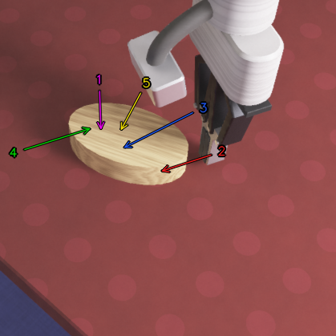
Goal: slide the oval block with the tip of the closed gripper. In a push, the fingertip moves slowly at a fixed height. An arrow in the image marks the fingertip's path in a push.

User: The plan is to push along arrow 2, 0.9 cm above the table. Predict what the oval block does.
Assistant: It slides, and turns clockwise by about 20° (seen from above).
